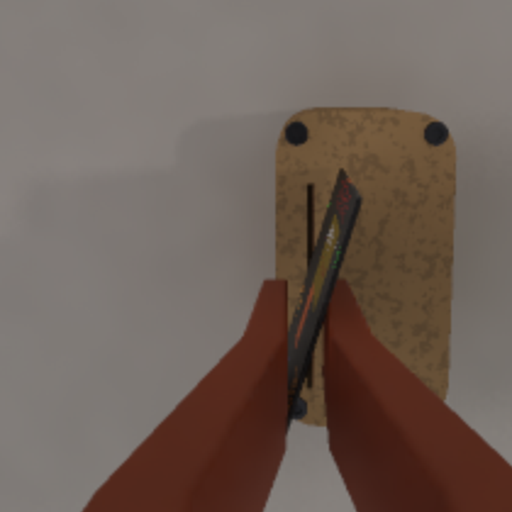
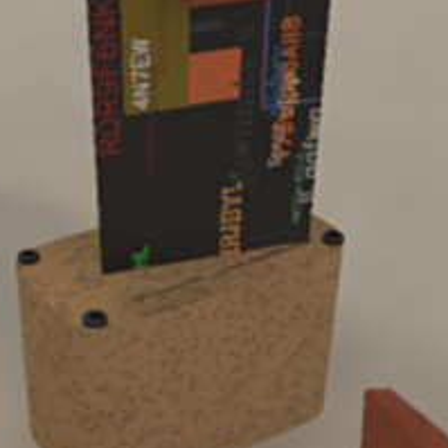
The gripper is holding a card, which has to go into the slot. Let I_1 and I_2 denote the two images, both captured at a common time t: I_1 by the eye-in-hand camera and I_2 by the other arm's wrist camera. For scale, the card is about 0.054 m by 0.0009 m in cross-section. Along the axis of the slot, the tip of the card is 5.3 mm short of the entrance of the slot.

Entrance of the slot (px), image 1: (309, 289)
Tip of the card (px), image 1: (309, 270)
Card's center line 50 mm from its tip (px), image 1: (307, 315)
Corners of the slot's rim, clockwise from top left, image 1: (307, 187), (313, 187), (312, 387), (306, 387)
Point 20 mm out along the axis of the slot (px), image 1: (311, 308)
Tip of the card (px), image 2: (206, 257)
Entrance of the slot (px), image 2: (225, 268)
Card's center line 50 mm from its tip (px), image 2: (210, 65)
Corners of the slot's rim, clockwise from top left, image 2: (134, 297), (305, 239), (309, 242), (138, 300)
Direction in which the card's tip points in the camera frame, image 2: [0.05, 0.79, 0.61]
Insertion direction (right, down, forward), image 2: [0.03, 0.82, 0.57]
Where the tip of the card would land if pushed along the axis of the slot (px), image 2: (206, 275)
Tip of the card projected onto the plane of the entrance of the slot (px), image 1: (309, 266)
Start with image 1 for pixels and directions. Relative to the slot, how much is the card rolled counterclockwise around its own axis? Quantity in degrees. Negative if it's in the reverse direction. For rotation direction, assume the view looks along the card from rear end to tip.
-17.1
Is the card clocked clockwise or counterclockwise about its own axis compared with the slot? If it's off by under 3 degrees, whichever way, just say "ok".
Clockwise
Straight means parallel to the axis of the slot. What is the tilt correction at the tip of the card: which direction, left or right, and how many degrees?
Left, 1.6°
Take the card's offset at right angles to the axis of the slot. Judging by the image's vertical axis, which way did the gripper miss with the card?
Up
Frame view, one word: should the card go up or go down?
down
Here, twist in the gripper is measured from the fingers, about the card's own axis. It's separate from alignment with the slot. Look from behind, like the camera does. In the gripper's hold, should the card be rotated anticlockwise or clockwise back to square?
It should be rotated anticlockwise by 17.1 degrees.
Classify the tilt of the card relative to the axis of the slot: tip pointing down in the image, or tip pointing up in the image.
Down
